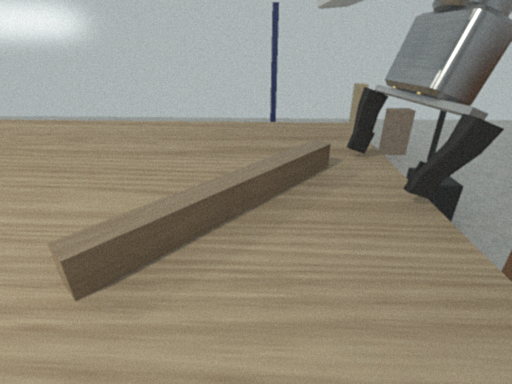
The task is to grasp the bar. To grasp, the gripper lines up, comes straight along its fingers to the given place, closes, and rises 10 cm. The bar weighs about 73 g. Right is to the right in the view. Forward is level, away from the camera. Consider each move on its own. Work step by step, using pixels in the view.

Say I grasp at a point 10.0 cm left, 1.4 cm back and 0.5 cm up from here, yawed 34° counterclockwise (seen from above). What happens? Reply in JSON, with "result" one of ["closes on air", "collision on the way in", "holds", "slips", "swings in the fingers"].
Open fingertips: (238, 155) and (319, 186)
Their height above the table: 1.6 cm
Way in: clear.
The fingers overlap it by 1.4 cm from their tips.
Width at the pads: 2.2 cm
Once gripped, the pads press on it head-on.
Weight: about 73 g
Center of mass: (236, 192)
The pads can hold that.
Answer: {"result": "holds"}

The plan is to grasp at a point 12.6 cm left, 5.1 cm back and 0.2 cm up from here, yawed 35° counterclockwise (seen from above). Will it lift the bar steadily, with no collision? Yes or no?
Open fingertips: (205, 173) and (290, 215)
Their height above the table: 1.3 cm
Way in: clear.
The fingers overlap it by 1.7 cm from their tips.
Width at the pads: 2.0 cm
Once gripped, the pads press on it head-on.
Weight: about 73 g
Center of mass: (236, 192)
The pads can hold that.
Answer: Yes
